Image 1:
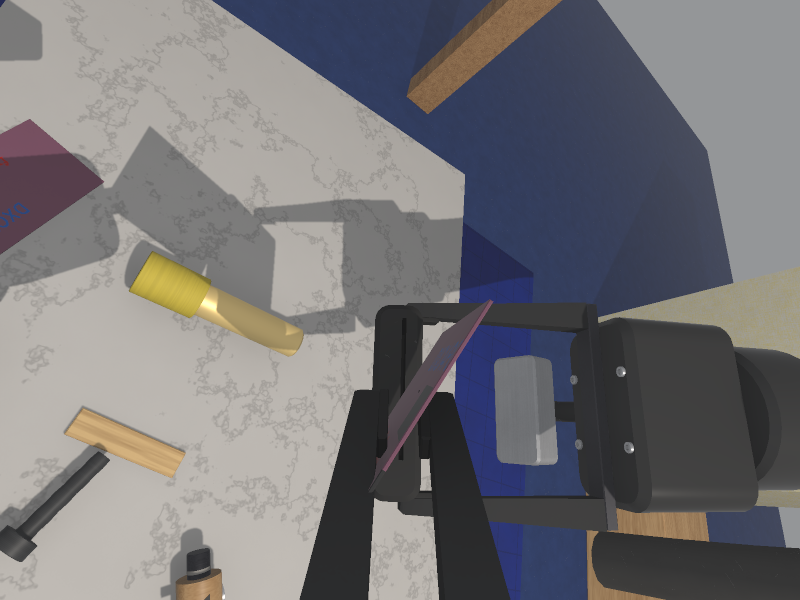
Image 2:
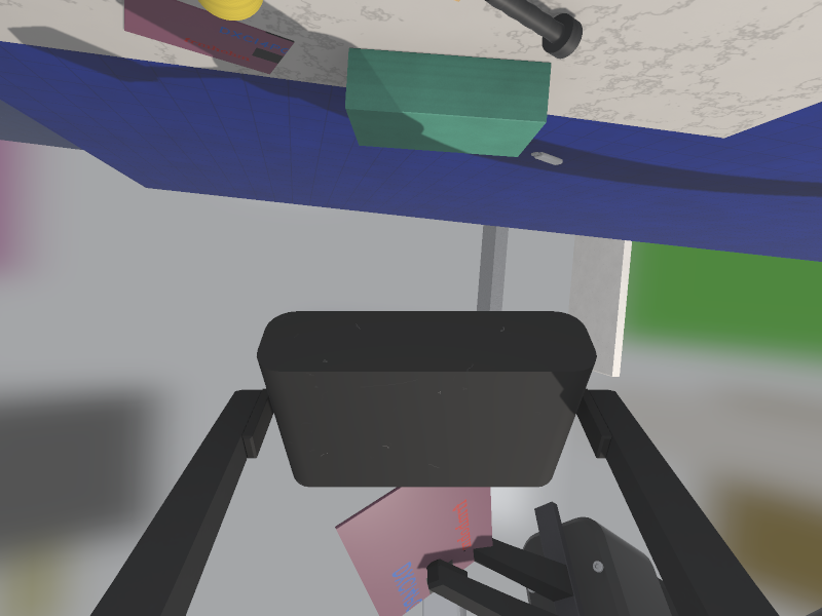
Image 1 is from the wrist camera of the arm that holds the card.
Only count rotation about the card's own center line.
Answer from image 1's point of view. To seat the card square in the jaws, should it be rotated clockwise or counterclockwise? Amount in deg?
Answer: Counterclockwise, 32 degrees

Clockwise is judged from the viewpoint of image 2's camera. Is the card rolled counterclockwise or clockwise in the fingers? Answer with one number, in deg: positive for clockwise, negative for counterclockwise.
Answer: -32
